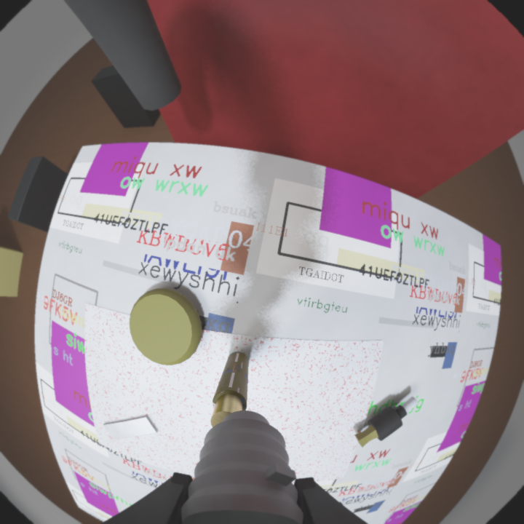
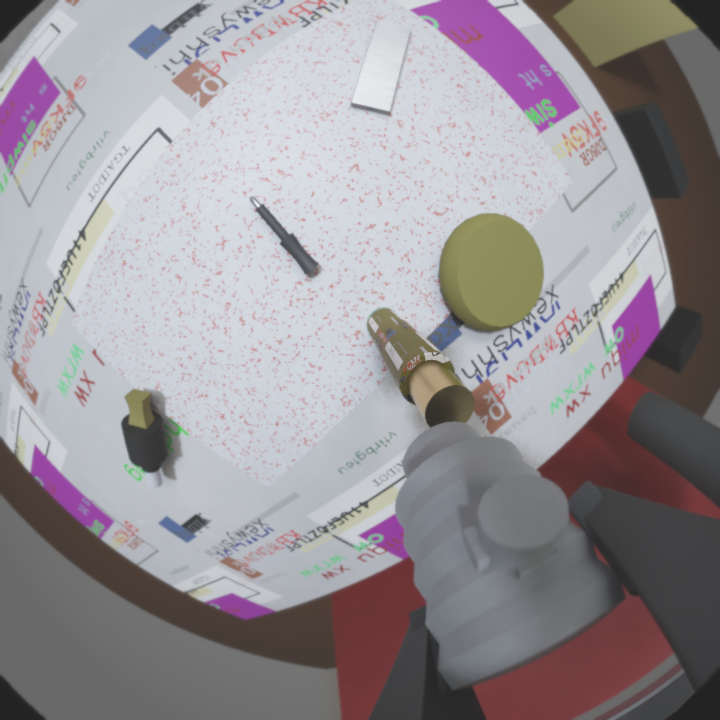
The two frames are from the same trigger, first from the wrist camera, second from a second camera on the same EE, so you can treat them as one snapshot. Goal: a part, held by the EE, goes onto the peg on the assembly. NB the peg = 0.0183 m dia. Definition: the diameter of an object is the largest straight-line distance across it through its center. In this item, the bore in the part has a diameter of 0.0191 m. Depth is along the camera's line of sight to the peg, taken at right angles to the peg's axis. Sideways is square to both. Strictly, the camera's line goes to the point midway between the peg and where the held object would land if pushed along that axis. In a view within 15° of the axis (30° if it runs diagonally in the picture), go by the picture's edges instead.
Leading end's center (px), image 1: [245, 429]
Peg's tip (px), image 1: [225, 423]
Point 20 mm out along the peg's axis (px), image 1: [221, 443]
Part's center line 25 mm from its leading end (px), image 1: [244, 458]
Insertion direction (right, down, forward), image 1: [-0.03, 0.13, 0.99]
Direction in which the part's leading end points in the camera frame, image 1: [-0.03, 0.13, 0.99]
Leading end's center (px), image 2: [443, 456]
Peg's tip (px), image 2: [450, 409]
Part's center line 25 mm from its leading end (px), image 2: [473, 513]
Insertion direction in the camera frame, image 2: [-0.10, -0.34, 0.93]
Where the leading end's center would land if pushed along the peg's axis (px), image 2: [433, 439]
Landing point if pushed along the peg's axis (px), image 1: [245, 419]
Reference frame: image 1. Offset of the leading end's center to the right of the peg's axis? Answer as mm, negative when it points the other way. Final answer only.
+11.3
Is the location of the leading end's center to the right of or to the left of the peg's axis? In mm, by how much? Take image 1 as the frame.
11.3 mm right
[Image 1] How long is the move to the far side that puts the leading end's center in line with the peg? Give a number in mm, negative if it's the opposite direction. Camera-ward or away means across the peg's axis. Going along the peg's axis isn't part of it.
+4.7
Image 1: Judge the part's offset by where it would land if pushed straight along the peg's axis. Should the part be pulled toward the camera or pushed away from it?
pushed
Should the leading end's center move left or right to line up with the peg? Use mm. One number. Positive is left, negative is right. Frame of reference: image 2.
-10.3
